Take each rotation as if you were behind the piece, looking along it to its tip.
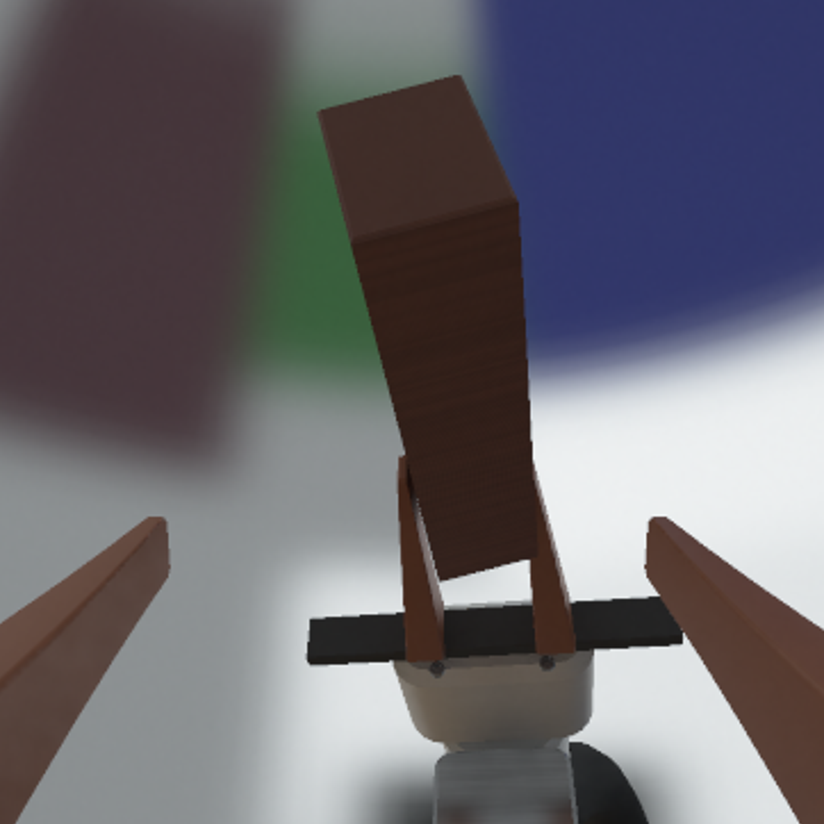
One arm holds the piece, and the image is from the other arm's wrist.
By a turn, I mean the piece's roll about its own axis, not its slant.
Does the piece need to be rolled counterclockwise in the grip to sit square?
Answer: Yes
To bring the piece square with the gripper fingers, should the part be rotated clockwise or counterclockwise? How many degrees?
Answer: 12° counterclockwise
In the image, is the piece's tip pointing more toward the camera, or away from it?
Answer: Toward
